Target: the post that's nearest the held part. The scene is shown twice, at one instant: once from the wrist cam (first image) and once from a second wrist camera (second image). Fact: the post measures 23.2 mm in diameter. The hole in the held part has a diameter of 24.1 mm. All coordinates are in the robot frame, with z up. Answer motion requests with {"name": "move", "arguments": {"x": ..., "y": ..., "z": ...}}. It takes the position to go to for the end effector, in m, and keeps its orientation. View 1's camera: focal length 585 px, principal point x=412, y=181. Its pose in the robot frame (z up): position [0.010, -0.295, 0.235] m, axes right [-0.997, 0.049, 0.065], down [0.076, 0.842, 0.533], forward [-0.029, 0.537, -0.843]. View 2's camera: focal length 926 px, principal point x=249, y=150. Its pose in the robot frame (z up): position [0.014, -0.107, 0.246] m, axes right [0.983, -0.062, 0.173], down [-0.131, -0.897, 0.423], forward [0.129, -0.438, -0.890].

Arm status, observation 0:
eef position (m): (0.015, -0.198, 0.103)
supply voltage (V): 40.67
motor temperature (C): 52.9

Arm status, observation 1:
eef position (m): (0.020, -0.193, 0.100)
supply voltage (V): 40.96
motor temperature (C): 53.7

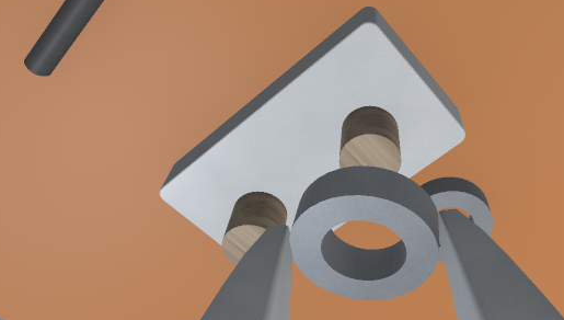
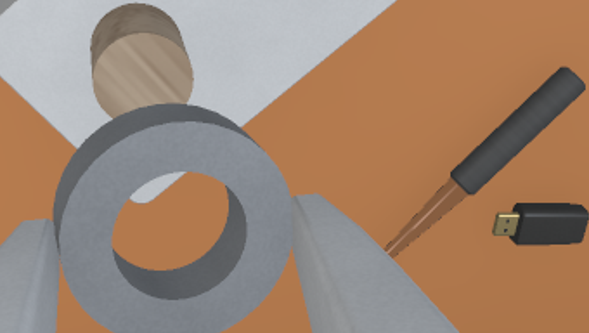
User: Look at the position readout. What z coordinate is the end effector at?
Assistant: 0.100

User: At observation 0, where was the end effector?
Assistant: (0.015, -0.198, 0.103)

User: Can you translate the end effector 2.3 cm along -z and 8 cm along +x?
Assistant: {"name": "move", "arguments": {"x": 0.100, "y": -0.193, "z": 0.077}}

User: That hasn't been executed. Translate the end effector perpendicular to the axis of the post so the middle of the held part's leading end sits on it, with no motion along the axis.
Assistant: {"name": "move", "arguments": {"x": 0.020, "y": -0.185, "z": 0.100}}
